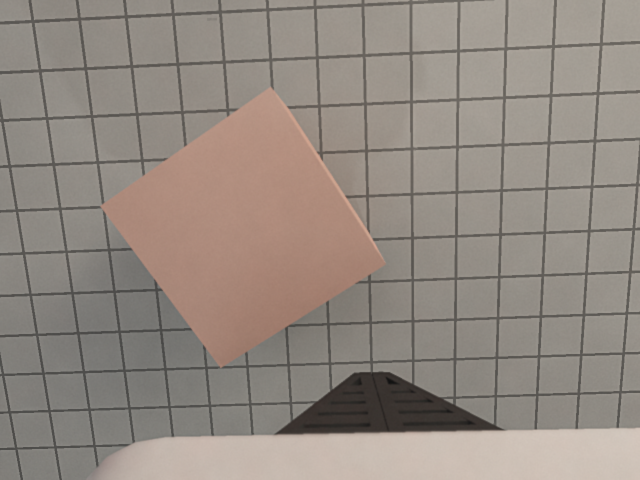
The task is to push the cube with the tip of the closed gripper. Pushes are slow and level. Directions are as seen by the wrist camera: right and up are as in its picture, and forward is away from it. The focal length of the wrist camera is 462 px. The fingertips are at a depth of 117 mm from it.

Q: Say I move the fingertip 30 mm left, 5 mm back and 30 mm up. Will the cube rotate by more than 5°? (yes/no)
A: yes

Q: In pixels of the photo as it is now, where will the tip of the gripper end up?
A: (251, 283)

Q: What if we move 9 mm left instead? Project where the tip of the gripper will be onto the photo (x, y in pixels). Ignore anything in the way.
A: (336, 400)
